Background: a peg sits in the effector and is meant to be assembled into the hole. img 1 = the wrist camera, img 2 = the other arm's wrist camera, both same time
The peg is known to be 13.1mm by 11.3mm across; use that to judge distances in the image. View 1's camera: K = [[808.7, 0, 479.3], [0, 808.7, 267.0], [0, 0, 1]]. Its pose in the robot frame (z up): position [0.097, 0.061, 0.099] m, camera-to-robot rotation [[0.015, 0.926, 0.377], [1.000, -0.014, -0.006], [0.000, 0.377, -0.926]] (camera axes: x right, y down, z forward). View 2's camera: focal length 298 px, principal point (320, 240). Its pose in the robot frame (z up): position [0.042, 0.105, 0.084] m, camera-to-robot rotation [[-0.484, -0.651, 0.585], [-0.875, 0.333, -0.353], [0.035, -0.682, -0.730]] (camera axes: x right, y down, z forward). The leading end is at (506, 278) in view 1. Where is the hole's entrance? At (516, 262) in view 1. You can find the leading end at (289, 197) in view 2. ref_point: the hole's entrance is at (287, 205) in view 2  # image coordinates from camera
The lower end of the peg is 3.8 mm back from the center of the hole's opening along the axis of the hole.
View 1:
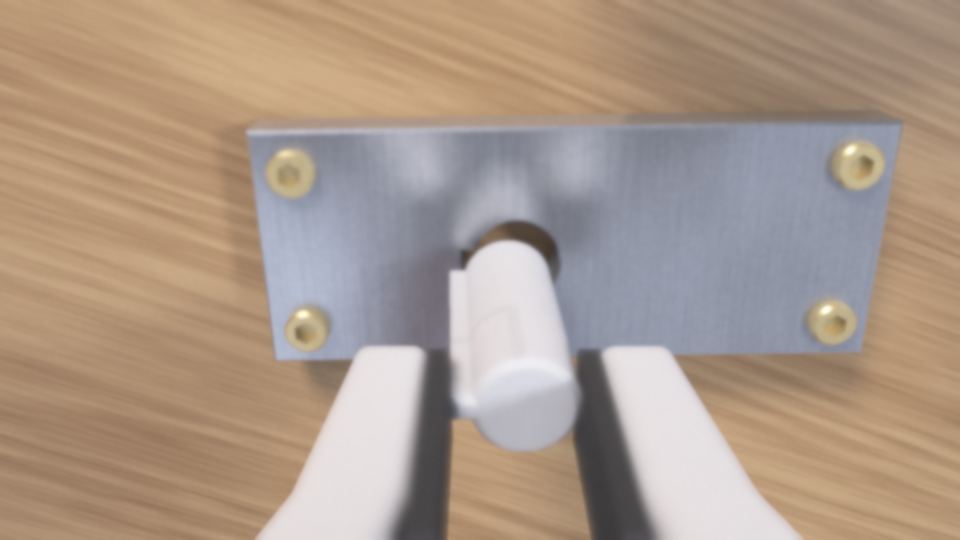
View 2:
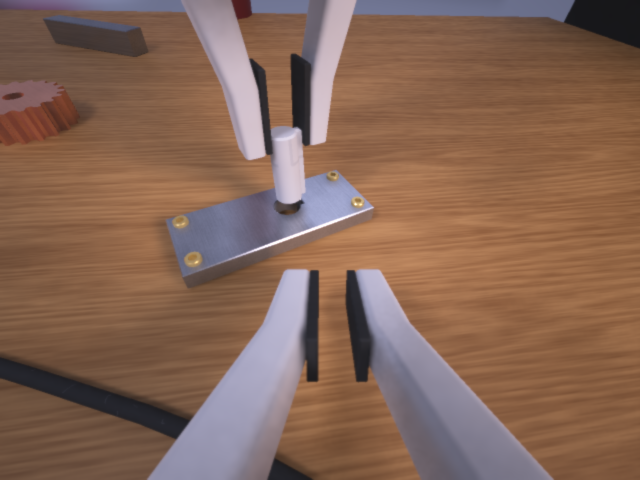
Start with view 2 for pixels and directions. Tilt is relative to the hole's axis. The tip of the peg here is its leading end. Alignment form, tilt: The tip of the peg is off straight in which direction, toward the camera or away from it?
The tip is off straight by 2° toward the camera.

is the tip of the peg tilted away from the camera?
no

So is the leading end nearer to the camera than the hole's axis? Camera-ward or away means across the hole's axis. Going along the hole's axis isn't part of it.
No

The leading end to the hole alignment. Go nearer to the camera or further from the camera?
Nearer

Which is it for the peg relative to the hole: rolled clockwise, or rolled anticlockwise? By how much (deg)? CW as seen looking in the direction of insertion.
1 degree clockwise

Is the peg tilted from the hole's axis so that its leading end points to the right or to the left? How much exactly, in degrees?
3 degrees right

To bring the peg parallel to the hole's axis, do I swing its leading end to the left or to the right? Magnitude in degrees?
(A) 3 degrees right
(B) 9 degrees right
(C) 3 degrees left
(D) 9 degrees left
C
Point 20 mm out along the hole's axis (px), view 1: (524, 326)
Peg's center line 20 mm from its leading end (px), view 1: (518, 356)
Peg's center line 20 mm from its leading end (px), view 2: (284, 156)
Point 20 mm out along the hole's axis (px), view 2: (285, 167)
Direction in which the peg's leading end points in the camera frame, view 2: [0.02, 0.70, 0.71]
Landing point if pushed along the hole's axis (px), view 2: (289, 203)
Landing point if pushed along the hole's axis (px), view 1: (505, 267)
